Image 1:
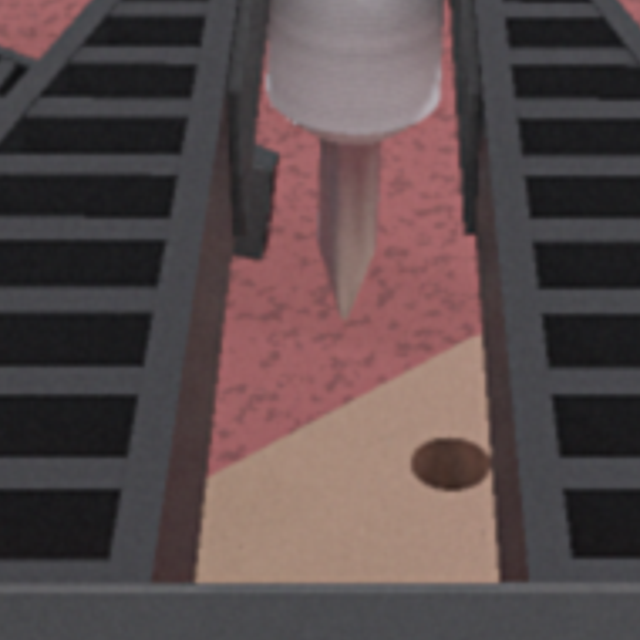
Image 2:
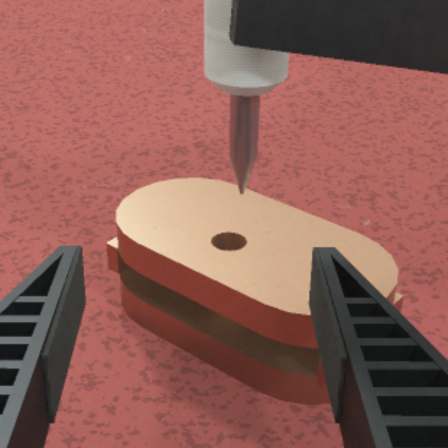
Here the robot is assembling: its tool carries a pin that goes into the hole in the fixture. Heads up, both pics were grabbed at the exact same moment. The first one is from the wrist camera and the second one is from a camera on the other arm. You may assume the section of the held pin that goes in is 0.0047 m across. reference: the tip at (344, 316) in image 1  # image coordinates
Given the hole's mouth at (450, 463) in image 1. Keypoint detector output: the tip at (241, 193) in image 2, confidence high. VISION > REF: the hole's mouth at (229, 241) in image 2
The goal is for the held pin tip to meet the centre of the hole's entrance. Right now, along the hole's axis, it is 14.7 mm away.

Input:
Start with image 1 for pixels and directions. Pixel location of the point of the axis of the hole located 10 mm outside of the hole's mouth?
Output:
(453, 364)
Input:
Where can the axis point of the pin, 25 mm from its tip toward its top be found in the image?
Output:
(355, 33)
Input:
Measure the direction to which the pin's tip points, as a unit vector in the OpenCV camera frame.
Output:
[-0.05, 0.91, 0.41]
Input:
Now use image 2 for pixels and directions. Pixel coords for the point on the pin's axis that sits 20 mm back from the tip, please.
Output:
(245, 75)
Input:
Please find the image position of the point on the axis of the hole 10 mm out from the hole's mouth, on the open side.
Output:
(230, 193)
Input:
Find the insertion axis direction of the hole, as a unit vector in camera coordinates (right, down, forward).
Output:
[-0.02, 0.82, 0.57]
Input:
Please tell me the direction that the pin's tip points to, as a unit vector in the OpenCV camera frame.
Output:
[-0.02, 0.84, 0.54]
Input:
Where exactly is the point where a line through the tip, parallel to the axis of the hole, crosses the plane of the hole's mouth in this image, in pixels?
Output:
(239, 266)
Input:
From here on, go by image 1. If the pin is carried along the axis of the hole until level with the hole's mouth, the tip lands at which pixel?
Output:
(344, 465)
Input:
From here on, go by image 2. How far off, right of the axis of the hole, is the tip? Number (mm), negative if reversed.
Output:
+2
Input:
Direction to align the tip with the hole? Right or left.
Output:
Left
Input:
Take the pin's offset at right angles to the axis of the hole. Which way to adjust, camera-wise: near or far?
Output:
Far.
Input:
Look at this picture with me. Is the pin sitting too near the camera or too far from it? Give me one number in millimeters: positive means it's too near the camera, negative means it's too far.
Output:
+8 mm
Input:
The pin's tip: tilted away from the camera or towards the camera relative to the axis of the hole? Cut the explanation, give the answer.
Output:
Towards
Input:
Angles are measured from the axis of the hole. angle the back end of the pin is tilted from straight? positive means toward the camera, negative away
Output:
-2°
